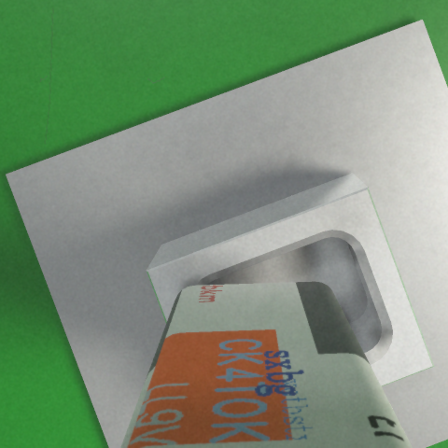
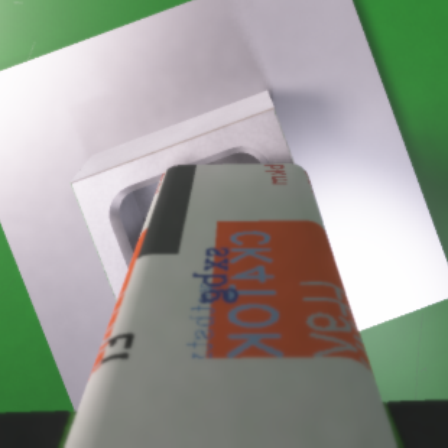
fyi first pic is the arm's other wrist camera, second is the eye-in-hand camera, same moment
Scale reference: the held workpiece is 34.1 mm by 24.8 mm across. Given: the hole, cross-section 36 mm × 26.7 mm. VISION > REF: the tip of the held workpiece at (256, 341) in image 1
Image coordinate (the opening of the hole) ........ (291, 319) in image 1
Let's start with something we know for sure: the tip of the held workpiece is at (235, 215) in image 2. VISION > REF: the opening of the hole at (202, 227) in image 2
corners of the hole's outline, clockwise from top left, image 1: (191, 291), (347, 232), (390, 347), (234, 406)
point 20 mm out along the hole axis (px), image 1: (296, 357)
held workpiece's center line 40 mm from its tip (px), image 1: (261, 432)
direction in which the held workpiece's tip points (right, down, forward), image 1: [-0.04, 0.04, 1.00]
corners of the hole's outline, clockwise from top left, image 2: (111, 201), (255, 148), (294, 253), (151, 305)
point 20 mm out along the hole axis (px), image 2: (199, 266)
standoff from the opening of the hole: 2.5 mm
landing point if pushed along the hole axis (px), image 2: (235, 211)
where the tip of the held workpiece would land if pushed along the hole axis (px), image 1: (256, 337)
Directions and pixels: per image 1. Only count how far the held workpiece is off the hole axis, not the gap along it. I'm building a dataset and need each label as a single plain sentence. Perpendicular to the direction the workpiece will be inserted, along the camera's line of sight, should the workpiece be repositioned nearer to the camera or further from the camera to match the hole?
It should be repositioned nearer to the camera.
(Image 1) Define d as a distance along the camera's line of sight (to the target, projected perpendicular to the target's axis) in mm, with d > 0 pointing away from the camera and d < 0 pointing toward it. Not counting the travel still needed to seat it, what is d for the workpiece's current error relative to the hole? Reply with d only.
3.2
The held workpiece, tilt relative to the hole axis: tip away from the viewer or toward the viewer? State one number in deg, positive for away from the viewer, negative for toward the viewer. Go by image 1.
3
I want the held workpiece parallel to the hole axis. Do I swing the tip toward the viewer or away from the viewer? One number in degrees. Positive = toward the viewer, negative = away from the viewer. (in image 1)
3
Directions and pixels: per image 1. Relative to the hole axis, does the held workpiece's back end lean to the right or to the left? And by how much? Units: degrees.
right, 1 deg
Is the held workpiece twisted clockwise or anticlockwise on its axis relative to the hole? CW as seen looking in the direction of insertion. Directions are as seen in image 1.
clockwise
